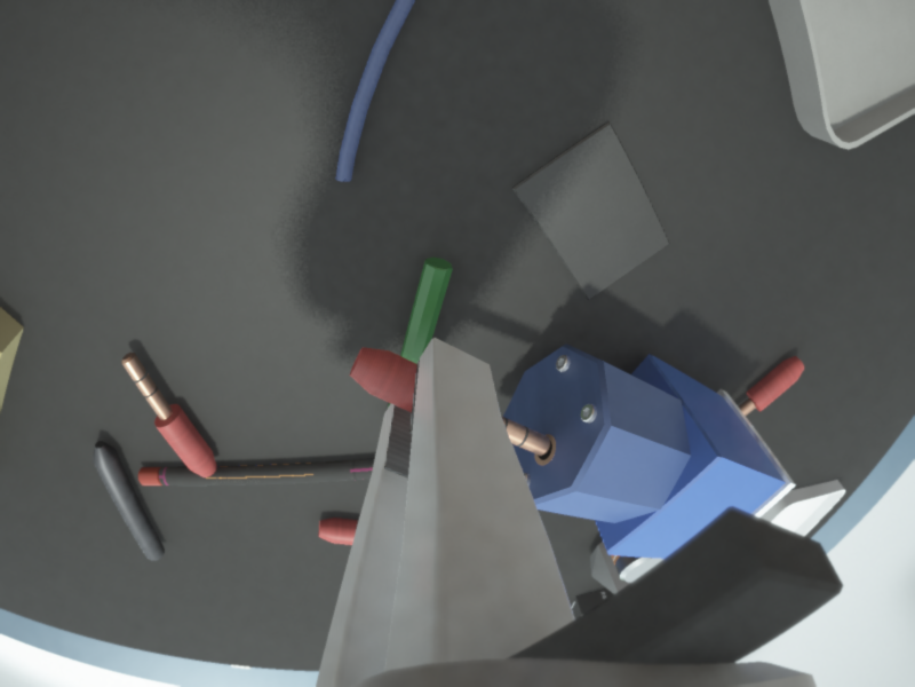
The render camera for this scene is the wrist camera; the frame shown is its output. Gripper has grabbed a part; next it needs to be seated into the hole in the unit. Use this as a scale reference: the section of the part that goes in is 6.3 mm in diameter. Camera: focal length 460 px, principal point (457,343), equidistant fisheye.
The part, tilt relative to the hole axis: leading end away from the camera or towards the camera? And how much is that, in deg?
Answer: 7.7 degrees towards

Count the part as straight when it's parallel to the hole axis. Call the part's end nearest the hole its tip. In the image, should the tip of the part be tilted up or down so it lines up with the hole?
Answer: up

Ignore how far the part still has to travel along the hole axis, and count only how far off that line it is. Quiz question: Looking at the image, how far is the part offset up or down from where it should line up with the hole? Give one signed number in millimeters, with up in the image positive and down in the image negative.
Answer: +1.0 mm

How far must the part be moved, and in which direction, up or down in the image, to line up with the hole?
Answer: 1.0 mm down

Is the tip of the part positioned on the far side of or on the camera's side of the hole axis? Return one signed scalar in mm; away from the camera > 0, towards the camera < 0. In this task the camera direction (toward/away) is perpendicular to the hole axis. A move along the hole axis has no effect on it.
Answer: -0.5

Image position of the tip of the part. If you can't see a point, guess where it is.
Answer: (545,446)

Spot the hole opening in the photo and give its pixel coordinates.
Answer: (545,449)

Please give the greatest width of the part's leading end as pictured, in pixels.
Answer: 14

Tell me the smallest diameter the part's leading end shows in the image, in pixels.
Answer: 7

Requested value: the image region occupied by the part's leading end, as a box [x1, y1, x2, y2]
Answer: [541, 440, 550, 453]

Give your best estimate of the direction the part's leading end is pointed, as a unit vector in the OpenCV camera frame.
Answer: [0.86, 0.43, 0.27]

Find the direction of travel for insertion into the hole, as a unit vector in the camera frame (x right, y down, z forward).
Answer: [0.84, 0.35, 0.41]

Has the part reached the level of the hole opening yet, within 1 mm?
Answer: Yes

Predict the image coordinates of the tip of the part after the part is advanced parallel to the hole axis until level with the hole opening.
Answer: (547,447)

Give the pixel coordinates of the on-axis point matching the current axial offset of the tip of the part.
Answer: (543,449)
